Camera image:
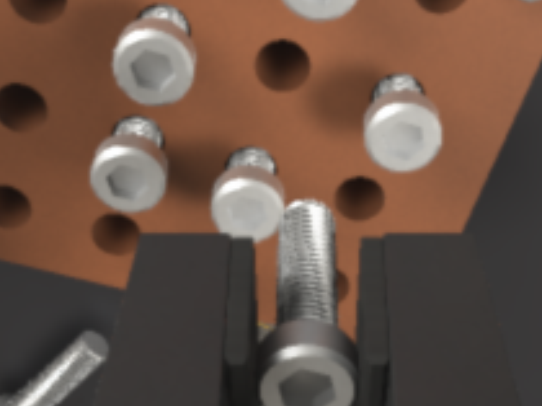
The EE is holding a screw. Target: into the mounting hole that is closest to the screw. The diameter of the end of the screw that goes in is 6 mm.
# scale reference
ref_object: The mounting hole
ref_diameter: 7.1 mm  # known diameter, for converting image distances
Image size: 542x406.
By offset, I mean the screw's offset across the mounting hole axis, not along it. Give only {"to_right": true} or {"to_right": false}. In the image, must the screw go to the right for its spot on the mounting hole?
{"to_right": false}

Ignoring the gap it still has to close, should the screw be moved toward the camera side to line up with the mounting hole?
Yes

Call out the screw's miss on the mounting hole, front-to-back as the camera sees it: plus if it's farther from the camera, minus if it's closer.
+3.0 mm
